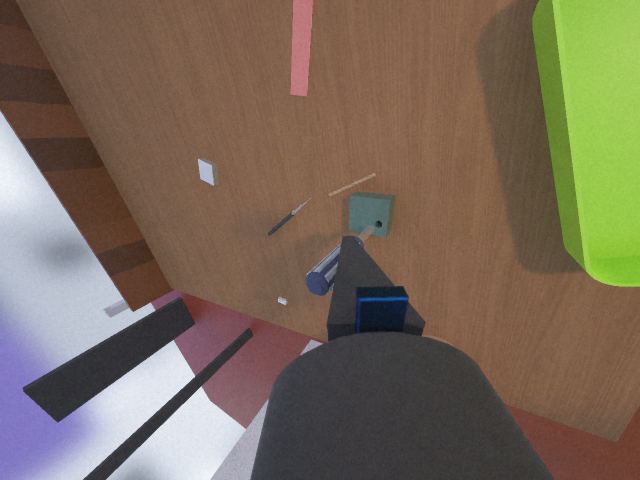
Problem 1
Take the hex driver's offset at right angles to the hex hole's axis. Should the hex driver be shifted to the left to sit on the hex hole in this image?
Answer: No
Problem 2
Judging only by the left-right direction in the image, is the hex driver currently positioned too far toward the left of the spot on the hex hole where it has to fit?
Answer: Yes
